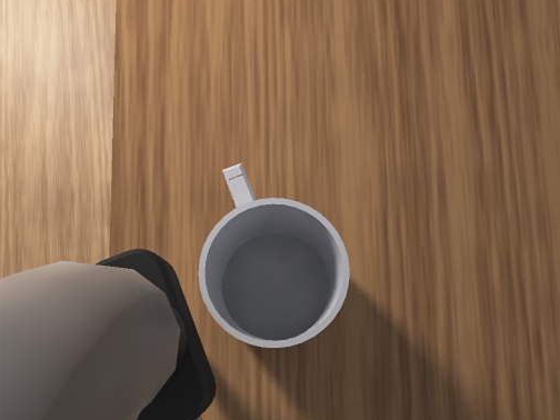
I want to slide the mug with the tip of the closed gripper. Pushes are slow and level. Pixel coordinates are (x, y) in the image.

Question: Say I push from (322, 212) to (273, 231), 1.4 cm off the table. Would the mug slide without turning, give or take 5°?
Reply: No.

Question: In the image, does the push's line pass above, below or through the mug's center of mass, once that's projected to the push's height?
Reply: Above it

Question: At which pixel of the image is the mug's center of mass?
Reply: (271, 272)

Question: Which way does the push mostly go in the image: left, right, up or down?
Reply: left
